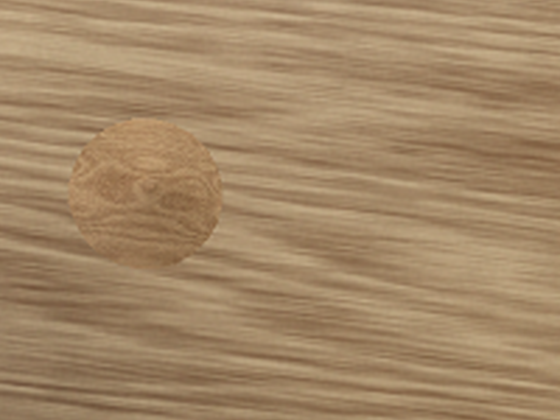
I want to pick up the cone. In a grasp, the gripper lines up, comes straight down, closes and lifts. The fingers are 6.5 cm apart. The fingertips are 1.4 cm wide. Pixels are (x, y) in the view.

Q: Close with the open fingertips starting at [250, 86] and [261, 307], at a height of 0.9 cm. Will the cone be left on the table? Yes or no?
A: Yes
